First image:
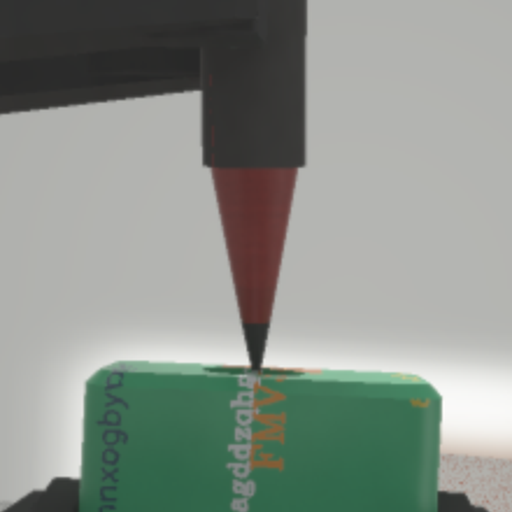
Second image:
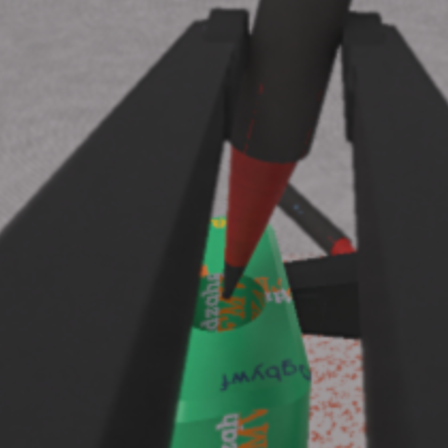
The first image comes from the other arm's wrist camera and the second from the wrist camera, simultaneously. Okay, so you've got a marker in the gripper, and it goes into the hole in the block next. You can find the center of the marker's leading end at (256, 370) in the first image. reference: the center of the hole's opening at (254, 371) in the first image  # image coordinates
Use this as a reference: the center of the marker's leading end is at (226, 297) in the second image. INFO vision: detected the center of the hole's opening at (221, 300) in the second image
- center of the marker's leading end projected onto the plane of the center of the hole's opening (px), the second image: (226, 298)
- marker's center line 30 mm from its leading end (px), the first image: (254, 142)

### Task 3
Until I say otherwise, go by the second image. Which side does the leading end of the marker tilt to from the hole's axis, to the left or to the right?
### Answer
left

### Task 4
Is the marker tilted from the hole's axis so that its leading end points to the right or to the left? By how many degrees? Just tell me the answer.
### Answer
left, 12 degrees
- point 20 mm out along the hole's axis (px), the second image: (224, 180)
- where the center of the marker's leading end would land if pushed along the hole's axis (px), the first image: (256, 371)
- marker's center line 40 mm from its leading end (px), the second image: (289, 60)
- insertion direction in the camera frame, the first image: [-0.05, 1.00, 0.00]

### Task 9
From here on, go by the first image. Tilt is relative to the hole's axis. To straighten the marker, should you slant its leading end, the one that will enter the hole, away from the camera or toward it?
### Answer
toward

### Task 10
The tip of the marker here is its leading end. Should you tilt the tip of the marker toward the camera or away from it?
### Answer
toward

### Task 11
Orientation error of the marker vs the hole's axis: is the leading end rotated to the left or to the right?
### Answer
right

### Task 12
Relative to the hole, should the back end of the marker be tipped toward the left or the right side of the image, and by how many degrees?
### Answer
Toward the right side, 3 degrees
